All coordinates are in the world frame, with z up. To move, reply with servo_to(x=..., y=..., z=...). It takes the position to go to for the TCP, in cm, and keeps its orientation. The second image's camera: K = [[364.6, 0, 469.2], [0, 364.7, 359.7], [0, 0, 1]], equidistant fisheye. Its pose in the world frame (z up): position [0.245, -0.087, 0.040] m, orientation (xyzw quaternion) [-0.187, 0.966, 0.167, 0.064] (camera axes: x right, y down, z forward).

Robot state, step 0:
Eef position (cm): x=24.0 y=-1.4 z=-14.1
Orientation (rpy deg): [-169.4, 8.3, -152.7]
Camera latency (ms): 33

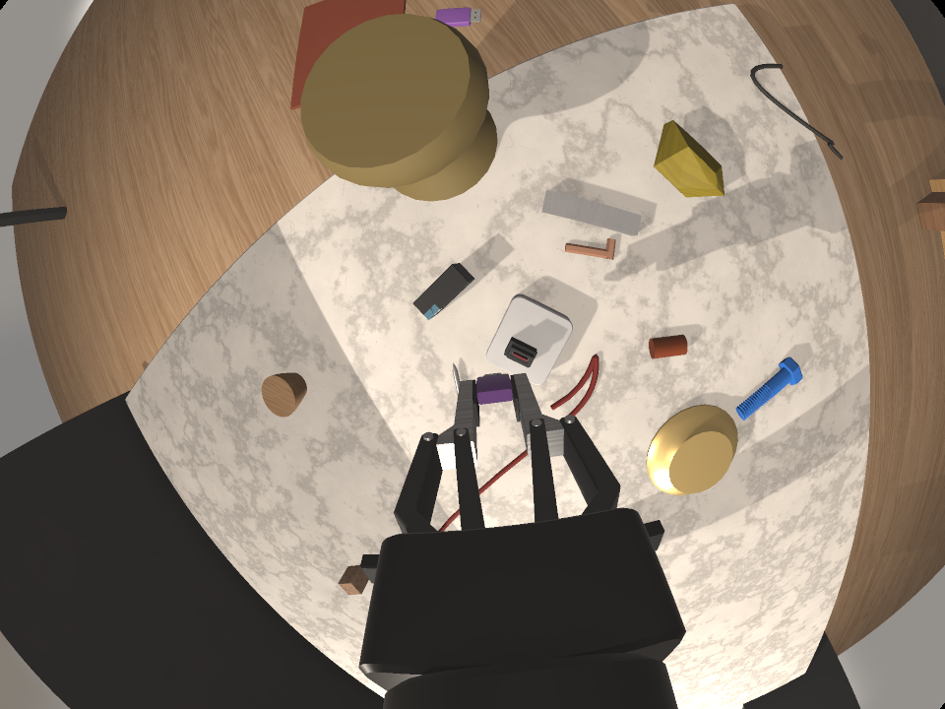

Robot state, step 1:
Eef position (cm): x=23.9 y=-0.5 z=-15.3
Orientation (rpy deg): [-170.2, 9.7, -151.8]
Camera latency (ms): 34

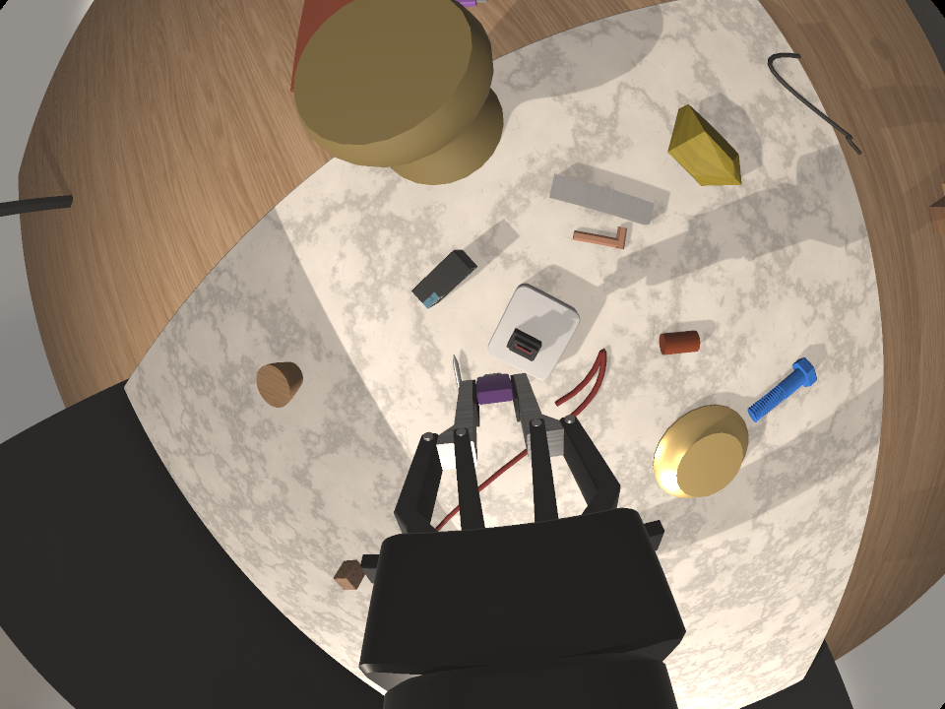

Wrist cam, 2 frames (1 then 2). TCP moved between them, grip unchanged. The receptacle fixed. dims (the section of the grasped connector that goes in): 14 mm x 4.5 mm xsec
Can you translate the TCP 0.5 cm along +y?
servo_to(x=23.9, y=0.0, z=-15.3)
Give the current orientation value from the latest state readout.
[-170.2, 9.7, -151.8]
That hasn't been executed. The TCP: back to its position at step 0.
servo_to(x=24.0, y=-1.4, z=-14.1)
